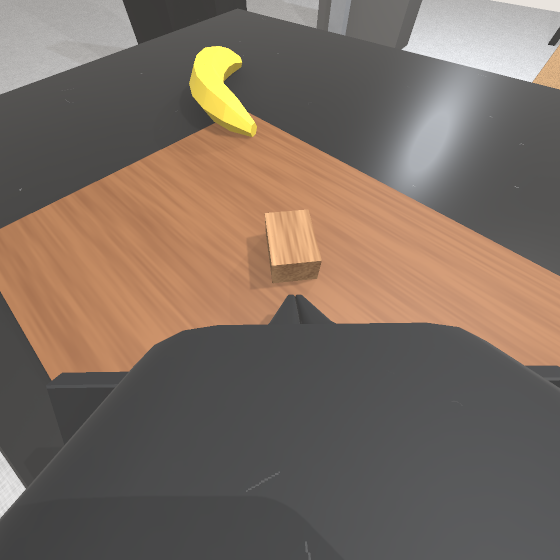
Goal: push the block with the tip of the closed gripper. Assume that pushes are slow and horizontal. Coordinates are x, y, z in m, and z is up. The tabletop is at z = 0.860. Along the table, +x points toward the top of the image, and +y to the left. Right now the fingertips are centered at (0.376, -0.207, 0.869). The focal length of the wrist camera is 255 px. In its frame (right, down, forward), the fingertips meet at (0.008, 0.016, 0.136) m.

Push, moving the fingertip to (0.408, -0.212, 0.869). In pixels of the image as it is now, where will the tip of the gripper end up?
(300, 260)

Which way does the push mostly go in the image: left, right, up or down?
up

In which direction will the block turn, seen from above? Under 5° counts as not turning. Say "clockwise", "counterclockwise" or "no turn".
counterclockwise

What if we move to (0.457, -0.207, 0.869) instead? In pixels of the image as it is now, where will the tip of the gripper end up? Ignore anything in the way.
(291, 202)

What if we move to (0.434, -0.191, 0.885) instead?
(266, 209)

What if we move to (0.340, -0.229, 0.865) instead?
(341, 382)
